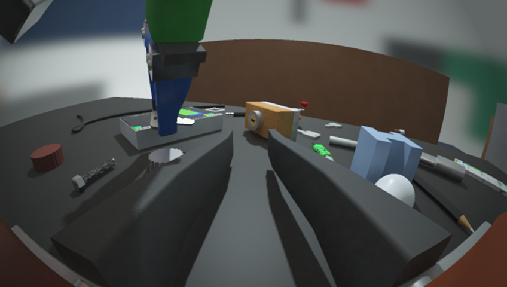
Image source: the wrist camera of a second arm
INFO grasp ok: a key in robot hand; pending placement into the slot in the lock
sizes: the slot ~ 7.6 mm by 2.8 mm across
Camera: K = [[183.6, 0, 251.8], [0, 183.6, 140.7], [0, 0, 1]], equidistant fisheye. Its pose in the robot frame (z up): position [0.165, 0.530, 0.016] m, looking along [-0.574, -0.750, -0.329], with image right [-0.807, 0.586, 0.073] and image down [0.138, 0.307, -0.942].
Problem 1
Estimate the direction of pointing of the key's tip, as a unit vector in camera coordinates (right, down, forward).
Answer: [0.88, 0.04, 0.47]
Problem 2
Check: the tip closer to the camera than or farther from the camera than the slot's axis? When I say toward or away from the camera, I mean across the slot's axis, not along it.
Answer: Closer
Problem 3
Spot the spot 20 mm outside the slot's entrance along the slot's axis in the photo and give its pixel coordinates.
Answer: [236, 121]
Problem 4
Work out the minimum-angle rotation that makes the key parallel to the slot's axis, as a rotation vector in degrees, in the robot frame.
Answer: [1, 7, 6]
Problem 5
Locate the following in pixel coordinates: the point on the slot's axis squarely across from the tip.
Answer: [193, 125]
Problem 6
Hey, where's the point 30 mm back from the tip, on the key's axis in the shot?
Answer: [161, 120]
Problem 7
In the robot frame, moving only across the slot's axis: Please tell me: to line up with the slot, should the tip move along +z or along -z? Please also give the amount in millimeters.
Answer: -z, 4 mm
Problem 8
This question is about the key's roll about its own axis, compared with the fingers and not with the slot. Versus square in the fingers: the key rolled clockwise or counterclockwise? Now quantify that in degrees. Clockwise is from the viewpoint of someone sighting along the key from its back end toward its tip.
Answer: Can't tell exactly from this view: somewhere between 47° clockwise and 10° counterclockwise. I'd look again from closer, or from another side.
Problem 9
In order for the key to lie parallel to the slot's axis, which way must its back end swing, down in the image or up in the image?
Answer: Down
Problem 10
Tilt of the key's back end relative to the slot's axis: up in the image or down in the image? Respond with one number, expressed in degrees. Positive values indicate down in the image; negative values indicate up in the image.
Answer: -9
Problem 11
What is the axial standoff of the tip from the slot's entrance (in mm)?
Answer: 66 mm
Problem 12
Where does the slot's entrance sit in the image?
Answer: [252, 120]
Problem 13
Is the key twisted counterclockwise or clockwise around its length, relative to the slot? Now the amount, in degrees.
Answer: Can't tell exactly from this view: probably between 65° clockwise and 8° clockwise. A closer look or another angle would help.
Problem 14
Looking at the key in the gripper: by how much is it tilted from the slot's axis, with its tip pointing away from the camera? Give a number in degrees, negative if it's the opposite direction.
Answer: -4
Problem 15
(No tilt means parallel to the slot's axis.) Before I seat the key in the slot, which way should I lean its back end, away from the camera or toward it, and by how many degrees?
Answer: Toward the camera, by 4 degrees.
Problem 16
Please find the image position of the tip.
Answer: [193, 122]
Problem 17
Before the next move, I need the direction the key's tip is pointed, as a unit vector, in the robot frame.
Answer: [-0.98, 0.18, -0.13]
